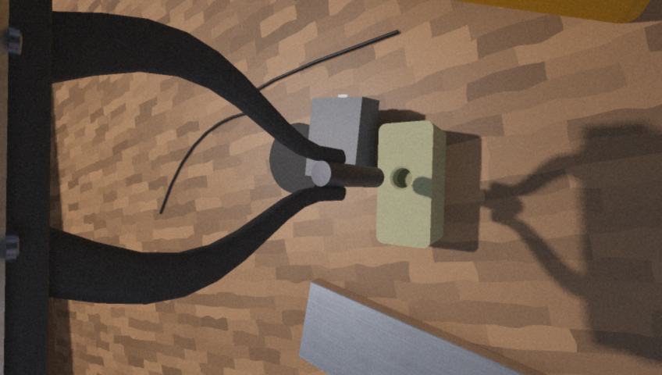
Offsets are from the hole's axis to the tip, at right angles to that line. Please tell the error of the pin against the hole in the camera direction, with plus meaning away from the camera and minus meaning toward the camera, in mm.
+5 mm

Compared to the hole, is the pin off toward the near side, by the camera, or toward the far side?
Toward the far side, 5 mm.

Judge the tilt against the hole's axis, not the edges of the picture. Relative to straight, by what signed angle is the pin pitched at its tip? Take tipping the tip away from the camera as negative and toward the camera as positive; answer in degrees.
+7°

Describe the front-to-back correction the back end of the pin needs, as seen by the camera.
Leaning toward the camera

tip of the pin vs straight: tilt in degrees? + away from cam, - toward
-7°
